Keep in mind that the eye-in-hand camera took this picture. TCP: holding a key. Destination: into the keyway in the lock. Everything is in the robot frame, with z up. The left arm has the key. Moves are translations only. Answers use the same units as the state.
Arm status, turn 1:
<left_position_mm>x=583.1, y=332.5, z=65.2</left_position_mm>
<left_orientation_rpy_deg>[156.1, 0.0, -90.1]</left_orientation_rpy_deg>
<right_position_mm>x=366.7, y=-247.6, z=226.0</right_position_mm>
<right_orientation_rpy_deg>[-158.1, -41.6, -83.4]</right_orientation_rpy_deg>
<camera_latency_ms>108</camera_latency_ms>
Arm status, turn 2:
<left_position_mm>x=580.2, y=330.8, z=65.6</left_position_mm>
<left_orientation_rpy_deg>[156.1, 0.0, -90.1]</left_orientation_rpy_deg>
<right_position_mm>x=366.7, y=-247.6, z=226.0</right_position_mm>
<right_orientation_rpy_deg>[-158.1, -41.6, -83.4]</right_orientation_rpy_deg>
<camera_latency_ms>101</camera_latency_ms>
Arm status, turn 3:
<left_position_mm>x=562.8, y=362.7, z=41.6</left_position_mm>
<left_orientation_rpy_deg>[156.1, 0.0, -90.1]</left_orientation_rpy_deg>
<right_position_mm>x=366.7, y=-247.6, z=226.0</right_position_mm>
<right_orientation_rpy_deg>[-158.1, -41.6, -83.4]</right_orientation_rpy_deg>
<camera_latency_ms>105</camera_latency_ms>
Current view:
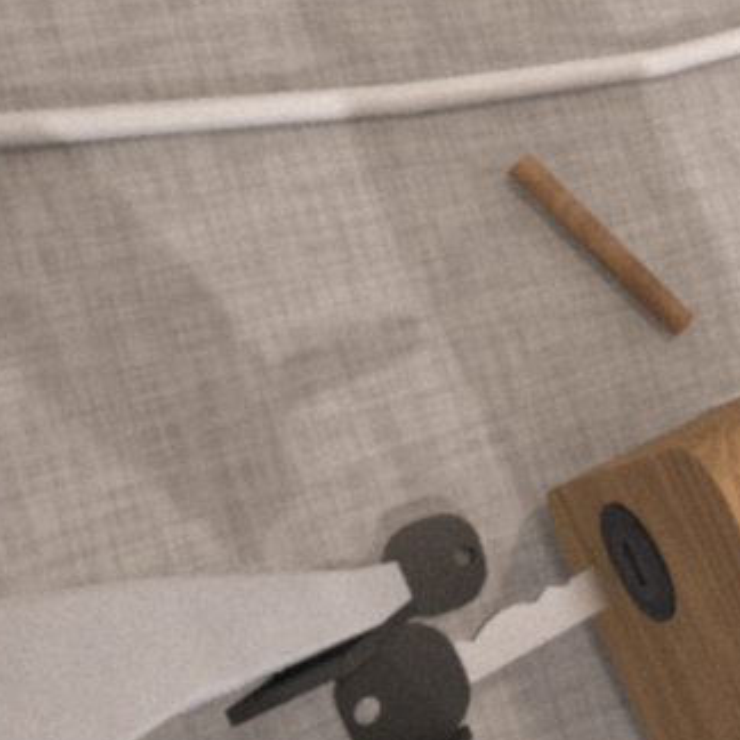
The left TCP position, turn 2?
x=580.2, y=330.8, z=65.6
